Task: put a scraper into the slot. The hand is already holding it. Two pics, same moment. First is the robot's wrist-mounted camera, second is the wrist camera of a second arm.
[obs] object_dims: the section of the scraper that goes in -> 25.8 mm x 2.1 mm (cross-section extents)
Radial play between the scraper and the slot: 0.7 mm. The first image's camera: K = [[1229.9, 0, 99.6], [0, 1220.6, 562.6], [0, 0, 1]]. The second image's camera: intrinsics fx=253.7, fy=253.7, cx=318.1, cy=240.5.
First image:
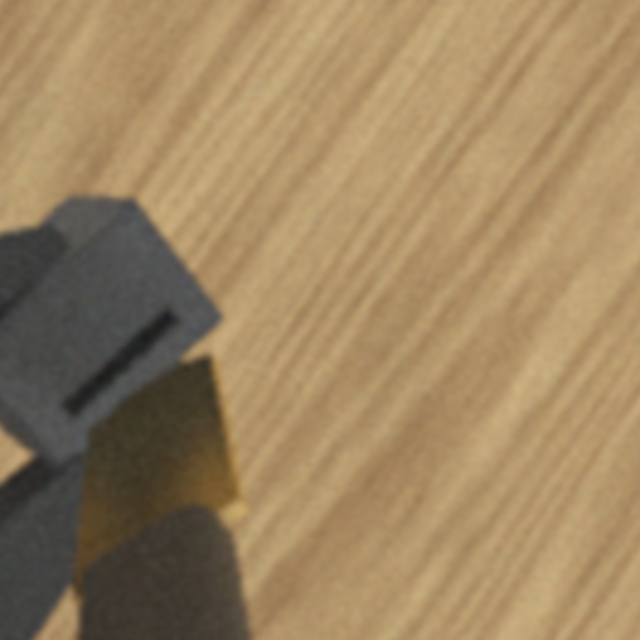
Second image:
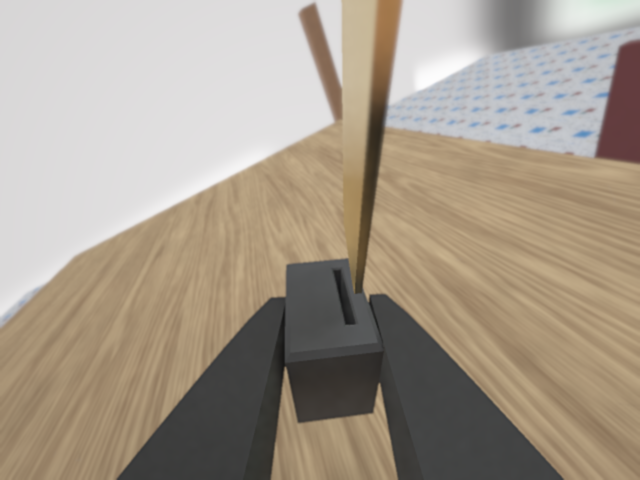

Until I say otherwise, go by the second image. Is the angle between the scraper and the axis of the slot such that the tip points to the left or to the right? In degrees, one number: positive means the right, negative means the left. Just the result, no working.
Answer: 0
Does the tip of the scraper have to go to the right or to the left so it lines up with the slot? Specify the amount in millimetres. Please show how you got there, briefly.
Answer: Tip at [351, 266], slot at [343, 292]
Gap along the axis ≈ 12.2 mm
Pushed straight in, it lands at [350, 292]
Its miss has a component of 7.0 px to the right
Scale that way ≈ 2.77 px/mm
Offset = 7.0 / 2.77 = 2.5 mm
=> left, 2.5 mm
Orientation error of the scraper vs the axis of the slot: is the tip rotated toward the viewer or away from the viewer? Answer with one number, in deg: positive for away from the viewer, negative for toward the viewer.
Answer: 22
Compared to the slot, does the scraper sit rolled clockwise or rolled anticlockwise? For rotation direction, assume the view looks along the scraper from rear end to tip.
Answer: clockwise
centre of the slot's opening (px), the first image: [121, 362]
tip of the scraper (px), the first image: [151, 382]
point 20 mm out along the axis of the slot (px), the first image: [159, 378]
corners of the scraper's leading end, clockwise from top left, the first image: [122, 398], [178, 362], [181, 366], [125, 403]
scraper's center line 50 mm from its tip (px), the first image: [155, 493]
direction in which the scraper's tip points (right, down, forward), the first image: [0.03, -0.45, 0.89]
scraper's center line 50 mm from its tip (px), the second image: [356, 130]
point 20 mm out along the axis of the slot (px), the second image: [344, 248]
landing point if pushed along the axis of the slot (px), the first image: [129, 373]
